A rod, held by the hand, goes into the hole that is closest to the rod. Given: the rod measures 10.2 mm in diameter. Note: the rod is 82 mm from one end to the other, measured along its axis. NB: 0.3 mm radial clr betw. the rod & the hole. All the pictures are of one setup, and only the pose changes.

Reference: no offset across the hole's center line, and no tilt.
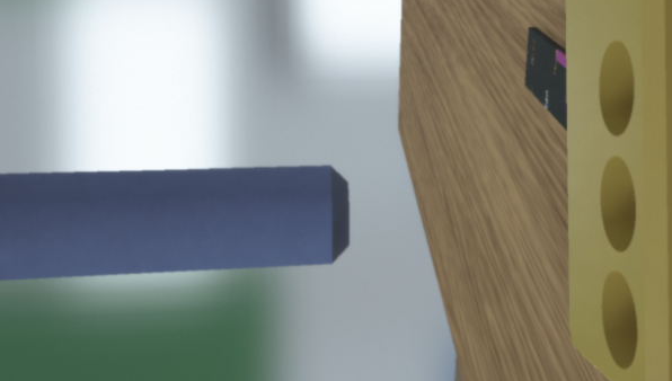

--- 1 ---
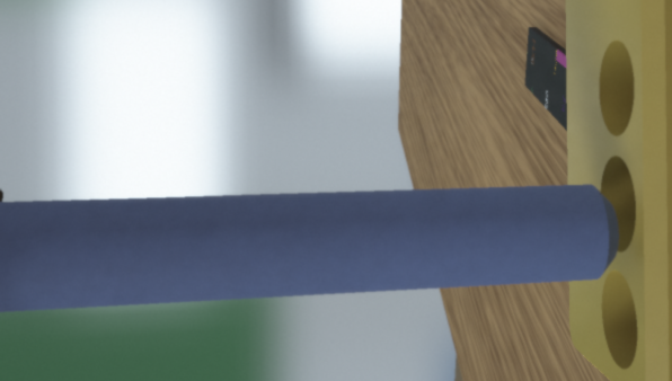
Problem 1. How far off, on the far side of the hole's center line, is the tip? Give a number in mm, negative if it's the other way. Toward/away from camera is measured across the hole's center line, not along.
-1.8
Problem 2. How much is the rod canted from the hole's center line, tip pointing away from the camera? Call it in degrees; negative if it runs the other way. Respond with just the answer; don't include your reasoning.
0
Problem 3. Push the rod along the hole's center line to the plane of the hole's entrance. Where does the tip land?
x=624, y=230
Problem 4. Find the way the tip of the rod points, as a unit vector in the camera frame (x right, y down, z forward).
[0.98, -0.01, 0.20]
